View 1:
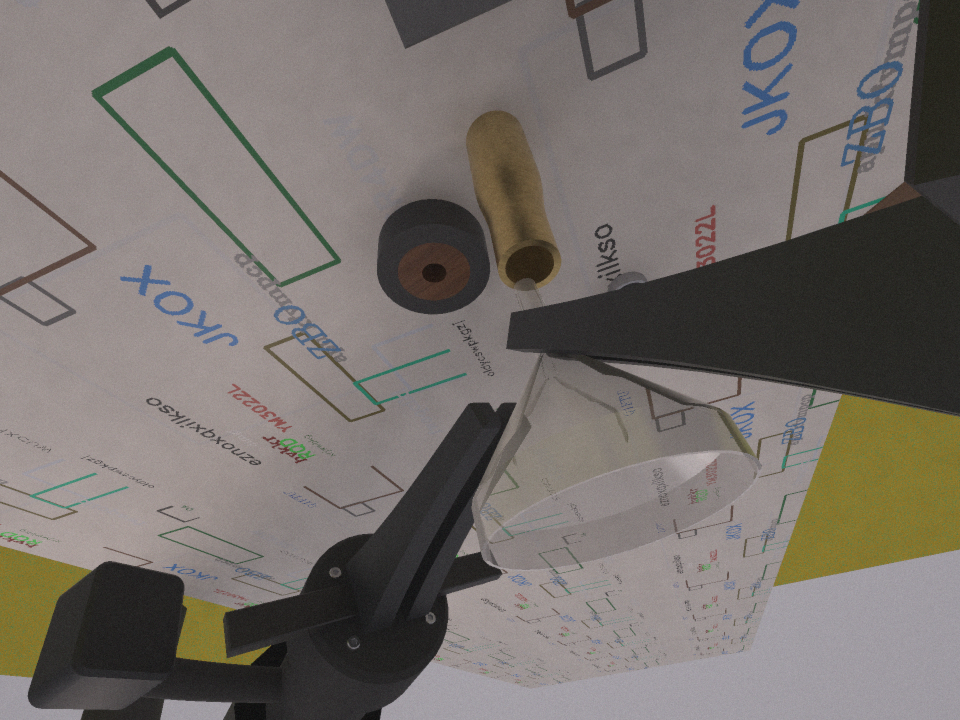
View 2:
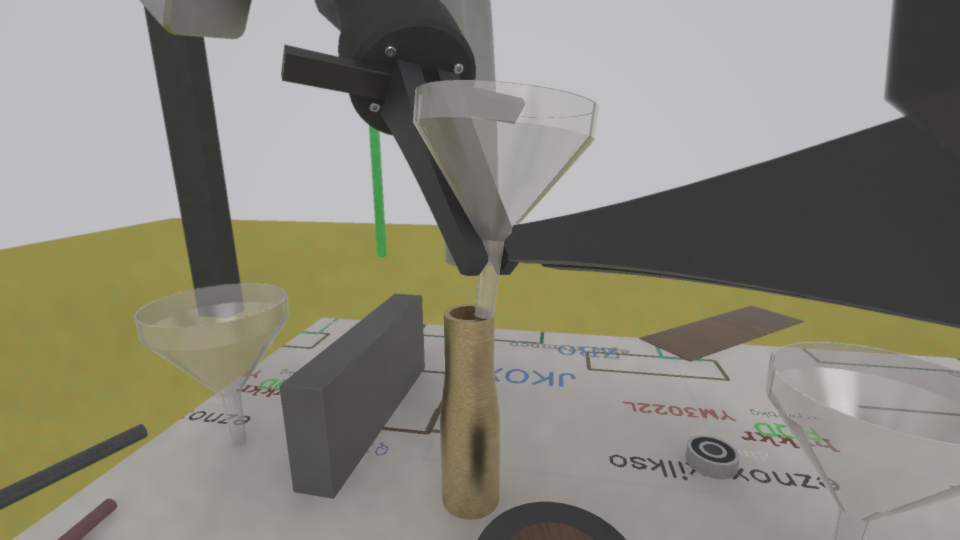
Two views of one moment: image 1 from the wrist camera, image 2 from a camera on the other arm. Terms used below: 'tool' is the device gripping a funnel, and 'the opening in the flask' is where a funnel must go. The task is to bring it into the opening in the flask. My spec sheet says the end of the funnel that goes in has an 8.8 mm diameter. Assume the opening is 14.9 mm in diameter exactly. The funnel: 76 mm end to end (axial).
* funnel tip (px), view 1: x=524, y=286
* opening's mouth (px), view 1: x=529, y=266
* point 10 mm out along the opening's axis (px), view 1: x=535, y=287
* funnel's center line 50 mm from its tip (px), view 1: x=579, y=422
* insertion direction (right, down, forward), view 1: [-0.10, -0.75, 0.65]
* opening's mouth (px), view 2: x=469, y=312
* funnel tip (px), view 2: x=484, y=315
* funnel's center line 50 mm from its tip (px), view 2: x=498, y=178
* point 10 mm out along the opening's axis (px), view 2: x=468, y=287
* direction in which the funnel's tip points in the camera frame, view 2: [-0.10, 0.98, 0.19]
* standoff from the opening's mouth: 0.6 mm
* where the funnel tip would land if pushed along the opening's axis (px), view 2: x=484, y=317
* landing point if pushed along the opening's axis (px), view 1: x=524, y=285
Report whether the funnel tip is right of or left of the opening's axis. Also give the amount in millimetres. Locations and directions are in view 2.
right, 5.7 mm
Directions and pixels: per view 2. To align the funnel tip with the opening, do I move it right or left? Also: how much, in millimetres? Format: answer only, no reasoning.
left, 5.7 mm
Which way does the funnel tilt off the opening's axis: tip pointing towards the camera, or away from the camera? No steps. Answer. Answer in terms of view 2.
towards
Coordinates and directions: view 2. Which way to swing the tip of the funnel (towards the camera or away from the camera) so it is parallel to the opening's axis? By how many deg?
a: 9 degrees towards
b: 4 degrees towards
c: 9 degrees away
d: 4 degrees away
d
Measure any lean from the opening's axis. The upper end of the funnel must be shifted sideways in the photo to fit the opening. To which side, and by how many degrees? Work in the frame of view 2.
Left, 6°
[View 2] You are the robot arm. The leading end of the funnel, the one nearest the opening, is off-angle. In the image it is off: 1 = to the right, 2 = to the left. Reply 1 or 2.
2
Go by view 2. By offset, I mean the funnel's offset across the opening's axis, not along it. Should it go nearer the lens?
No
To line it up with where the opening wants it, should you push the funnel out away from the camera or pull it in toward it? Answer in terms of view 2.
Push out
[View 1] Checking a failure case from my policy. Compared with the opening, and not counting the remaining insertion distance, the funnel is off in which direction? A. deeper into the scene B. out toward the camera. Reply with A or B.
A
